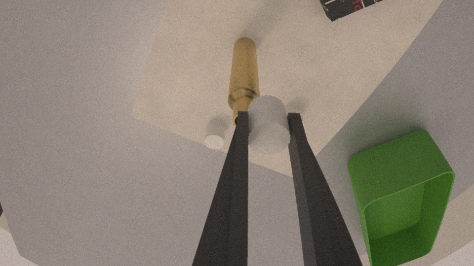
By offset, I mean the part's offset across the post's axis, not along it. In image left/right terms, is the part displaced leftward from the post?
No
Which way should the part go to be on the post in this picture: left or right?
left
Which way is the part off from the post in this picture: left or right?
right
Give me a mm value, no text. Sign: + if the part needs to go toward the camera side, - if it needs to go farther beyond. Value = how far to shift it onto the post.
-6.1
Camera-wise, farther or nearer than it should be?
Nearer
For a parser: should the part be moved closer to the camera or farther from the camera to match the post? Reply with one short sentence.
It should be moved farther from the camera.
